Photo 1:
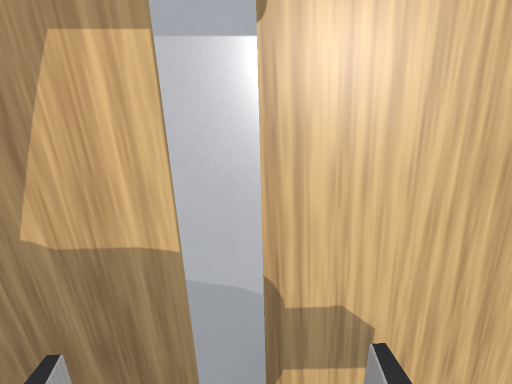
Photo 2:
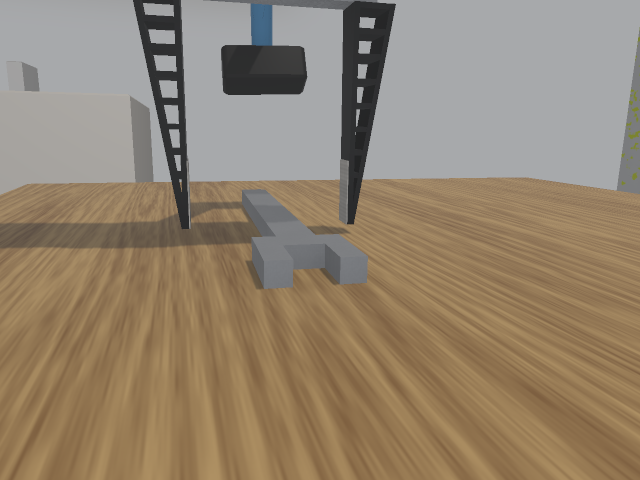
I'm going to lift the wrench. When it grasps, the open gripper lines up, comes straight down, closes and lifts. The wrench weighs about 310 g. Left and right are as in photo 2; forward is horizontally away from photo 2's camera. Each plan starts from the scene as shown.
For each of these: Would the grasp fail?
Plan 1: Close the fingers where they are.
No.
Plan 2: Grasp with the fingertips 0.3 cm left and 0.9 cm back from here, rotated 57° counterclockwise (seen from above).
Yes.
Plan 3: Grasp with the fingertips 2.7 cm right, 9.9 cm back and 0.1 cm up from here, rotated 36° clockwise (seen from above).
Yes.
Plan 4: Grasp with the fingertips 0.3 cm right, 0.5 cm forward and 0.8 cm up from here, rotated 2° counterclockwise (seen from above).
Yes.
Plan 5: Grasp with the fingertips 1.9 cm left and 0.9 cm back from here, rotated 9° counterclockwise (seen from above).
No.
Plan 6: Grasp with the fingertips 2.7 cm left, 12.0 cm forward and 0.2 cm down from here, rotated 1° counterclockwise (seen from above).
Yes.
